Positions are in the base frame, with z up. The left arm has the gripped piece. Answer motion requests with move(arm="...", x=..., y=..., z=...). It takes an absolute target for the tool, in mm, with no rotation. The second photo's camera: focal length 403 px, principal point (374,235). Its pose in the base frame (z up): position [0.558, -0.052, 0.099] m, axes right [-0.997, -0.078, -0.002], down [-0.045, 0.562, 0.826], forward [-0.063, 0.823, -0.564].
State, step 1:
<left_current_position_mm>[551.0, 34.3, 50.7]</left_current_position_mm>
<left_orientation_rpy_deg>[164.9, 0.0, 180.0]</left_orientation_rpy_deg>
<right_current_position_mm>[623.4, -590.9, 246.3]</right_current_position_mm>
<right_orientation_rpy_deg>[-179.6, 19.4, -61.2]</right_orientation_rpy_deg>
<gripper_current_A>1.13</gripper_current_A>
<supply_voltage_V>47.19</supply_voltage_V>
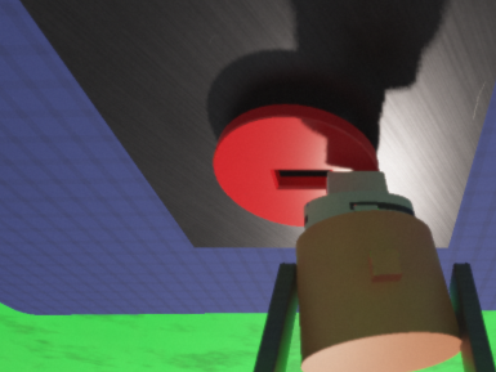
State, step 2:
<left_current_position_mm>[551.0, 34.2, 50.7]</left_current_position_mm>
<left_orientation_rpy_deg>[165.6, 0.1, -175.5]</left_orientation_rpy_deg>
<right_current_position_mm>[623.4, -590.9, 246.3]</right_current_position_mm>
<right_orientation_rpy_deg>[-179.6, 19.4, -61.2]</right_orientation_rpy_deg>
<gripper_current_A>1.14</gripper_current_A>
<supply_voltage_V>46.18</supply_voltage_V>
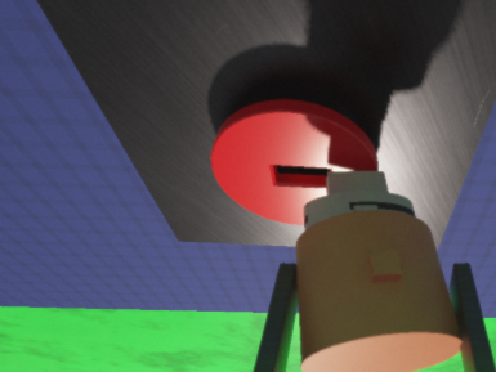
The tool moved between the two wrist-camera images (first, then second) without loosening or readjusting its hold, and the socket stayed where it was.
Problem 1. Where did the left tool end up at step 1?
[551.0, 34.3, 50.7]
